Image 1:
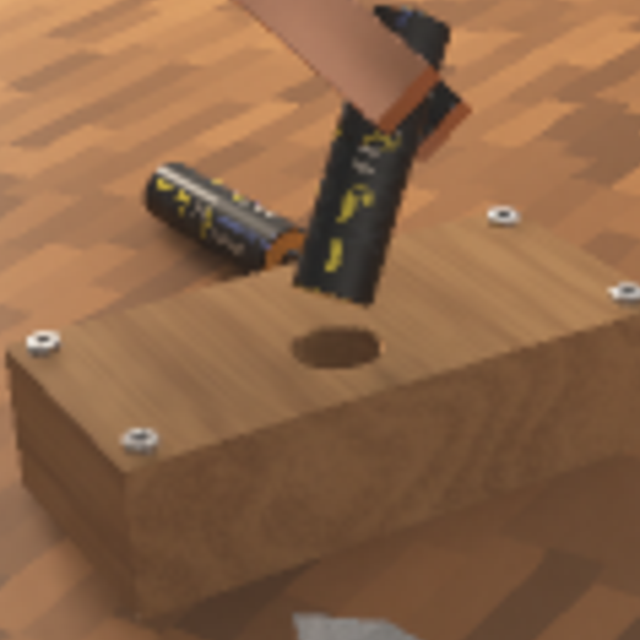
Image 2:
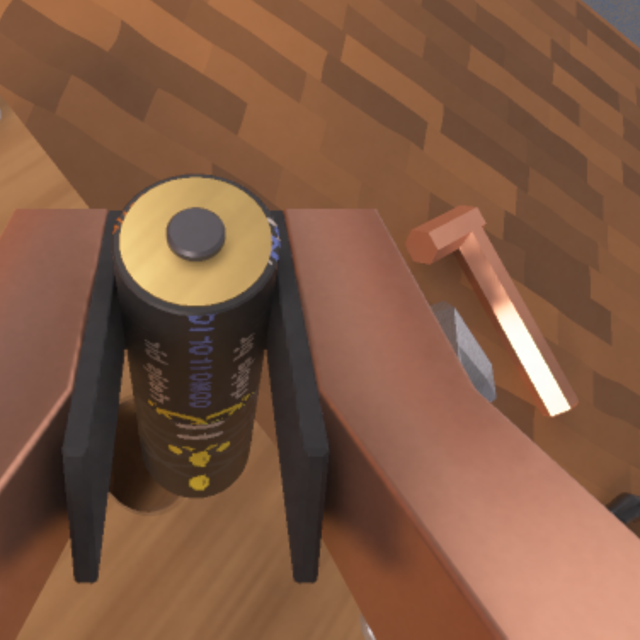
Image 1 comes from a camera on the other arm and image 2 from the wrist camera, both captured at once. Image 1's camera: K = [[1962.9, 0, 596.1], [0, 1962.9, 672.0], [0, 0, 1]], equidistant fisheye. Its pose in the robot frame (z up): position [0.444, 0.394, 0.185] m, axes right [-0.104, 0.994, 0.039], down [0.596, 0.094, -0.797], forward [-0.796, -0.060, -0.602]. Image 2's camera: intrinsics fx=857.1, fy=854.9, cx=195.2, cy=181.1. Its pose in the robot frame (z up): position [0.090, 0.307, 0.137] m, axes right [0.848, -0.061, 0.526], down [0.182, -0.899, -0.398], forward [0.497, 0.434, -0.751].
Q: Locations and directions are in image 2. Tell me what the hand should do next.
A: Tilt the grasped item's back end 19 deg down in the image and 27 deg away from the camera, pivoting on its tip. Shift the grasped item 0.8 mm up in the image and 1.4 mm toward the camera. Then guide it straight in.
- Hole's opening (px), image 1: (336, 346)
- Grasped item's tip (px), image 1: (331, 297)
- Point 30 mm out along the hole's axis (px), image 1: (332, 186)
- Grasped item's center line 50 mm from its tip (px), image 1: (412, 17)
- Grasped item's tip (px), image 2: (195, 443)
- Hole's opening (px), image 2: (148, 452)
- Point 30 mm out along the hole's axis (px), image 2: (276, 410)
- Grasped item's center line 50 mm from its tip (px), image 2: (195, 238)
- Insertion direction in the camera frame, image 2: [-0.53, 0.40, 0.75]
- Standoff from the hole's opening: 10.1 mm
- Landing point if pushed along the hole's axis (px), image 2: (157, 455)
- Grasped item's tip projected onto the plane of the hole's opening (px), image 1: (332, 350)
